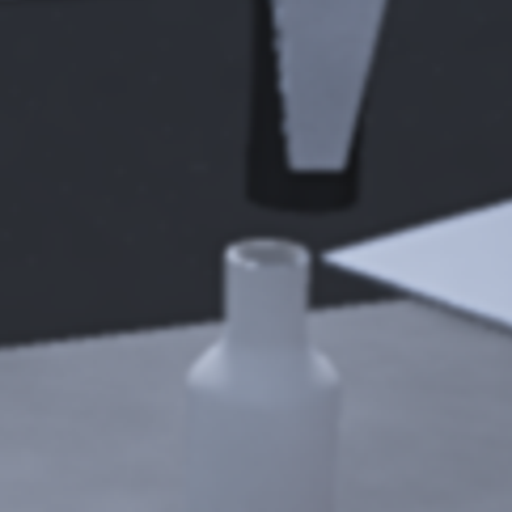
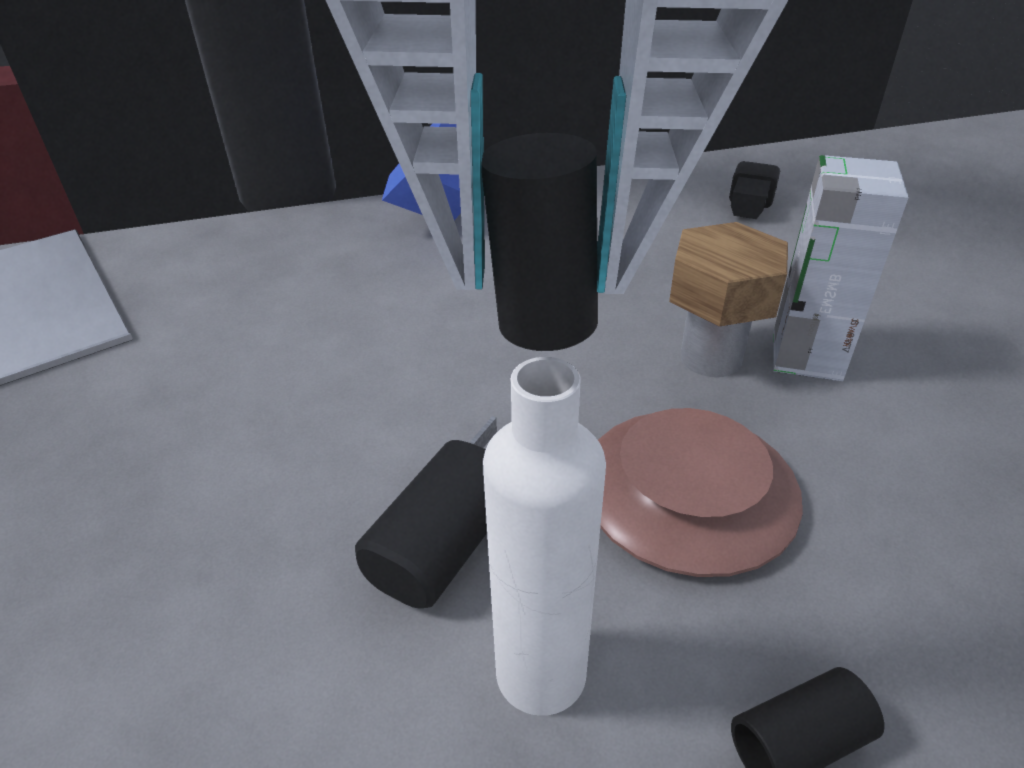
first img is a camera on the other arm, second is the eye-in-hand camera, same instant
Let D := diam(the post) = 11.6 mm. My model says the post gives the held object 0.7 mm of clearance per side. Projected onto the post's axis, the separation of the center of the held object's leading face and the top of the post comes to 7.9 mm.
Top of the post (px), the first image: x=268, y=253
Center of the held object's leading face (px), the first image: x=302, y=200
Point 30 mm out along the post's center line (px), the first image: x=275, y=42
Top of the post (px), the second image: x=545, y=377
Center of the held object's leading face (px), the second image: x=548, y=322
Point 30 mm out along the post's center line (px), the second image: x=548, y=211
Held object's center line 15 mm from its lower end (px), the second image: x=543, y=239
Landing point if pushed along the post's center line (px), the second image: x=547, y=360
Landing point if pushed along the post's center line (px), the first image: x=299, y=254
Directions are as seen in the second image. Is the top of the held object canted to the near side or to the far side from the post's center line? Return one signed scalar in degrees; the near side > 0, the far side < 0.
-1
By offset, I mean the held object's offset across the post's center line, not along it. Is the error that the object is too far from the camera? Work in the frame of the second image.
Yes
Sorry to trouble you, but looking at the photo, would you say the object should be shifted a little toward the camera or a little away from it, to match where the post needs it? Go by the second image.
toward
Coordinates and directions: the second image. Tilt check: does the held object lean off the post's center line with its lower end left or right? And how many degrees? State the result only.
Right, 4°
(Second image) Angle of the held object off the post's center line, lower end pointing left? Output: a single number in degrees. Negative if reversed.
-4
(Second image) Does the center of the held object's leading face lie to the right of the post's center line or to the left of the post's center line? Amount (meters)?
Right, 0.0003 m
